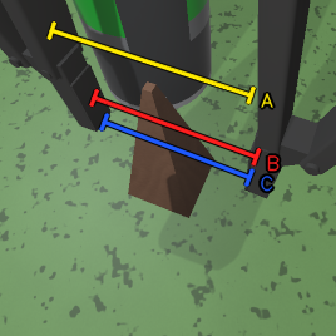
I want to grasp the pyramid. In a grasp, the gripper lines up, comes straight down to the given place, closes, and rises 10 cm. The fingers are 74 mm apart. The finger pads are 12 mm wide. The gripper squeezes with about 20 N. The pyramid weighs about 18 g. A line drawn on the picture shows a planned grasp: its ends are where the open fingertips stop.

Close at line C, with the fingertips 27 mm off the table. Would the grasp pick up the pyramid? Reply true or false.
true
